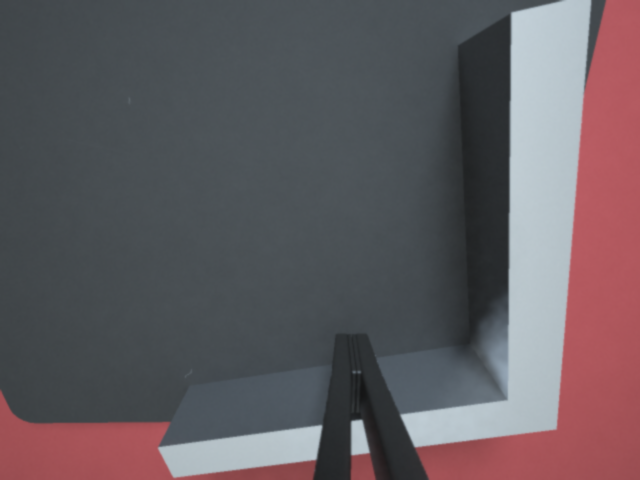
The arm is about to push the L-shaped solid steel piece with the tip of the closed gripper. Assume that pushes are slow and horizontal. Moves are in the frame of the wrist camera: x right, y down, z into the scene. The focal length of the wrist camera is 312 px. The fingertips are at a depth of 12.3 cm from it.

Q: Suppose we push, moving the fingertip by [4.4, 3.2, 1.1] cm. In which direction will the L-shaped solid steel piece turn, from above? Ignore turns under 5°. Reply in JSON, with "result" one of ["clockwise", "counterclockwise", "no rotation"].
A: {"result": "counterclockwise"}
